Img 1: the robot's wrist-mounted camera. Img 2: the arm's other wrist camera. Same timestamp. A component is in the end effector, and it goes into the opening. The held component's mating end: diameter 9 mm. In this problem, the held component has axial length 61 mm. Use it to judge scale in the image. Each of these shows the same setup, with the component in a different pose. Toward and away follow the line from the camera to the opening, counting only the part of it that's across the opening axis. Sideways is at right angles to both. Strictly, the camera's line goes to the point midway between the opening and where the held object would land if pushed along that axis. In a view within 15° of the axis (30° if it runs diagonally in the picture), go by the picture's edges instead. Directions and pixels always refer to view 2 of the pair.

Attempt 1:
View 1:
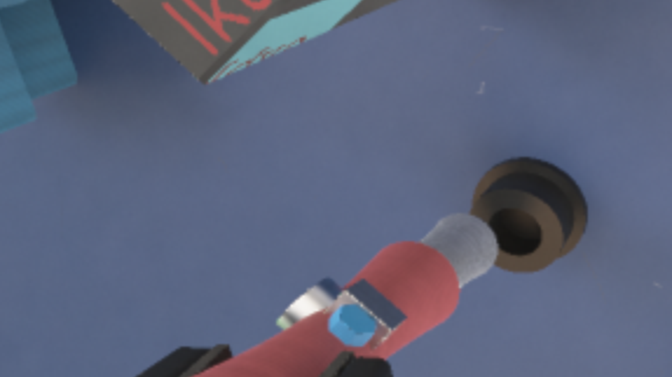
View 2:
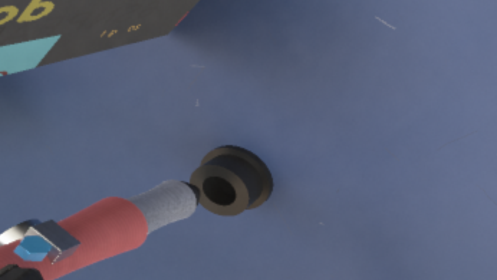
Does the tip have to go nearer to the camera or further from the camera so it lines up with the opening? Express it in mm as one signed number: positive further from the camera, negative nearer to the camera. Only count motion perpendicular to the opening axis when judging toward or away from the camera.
-3.2
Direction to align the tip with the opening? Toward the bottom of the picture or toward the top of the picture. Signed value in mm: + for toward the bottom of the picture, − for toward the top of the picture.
3.9
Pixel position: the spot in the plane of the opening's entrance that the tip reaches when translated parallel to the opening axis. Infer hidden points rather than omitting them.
[201, 186]

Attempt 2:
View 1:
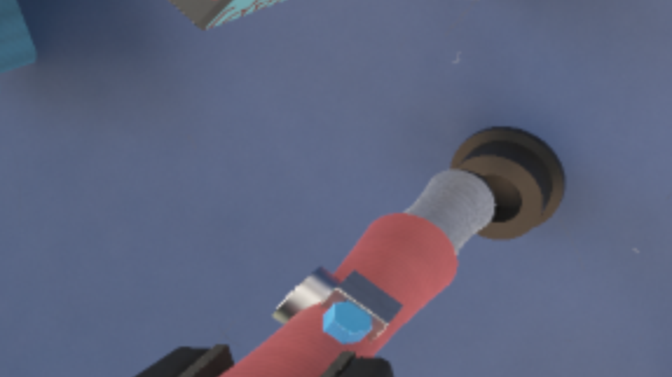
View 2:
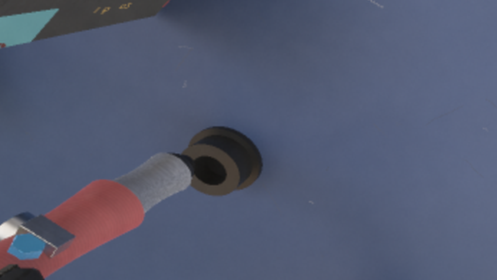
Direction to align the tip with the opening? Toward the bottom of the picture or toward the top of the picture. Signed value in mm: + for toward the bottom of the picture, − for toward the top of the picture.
5.3
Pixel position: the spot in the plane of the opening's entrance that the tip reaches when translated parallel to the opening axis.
[203, 151]

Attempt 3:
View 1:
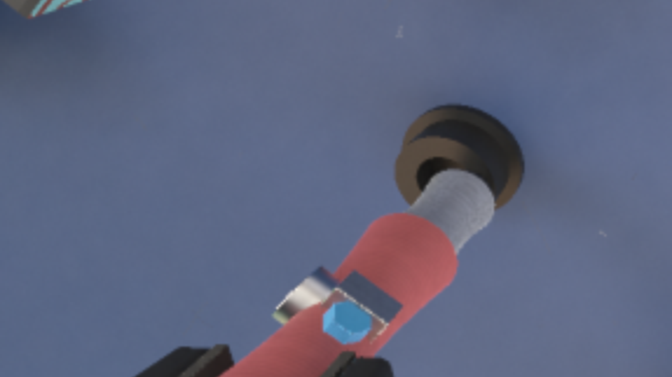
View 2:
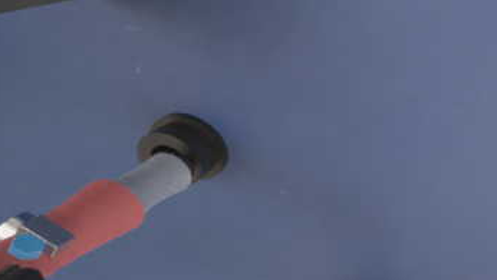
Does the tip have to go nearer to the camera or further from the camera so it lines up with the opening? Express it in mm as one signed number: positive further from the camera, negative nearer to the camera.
4.8
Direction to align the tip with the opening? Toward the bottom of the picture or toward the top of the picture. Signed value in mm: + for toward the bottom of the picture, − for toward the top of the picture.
-2.8
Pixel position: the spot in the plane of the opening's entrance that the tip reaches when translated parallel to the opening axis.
[188, 161]
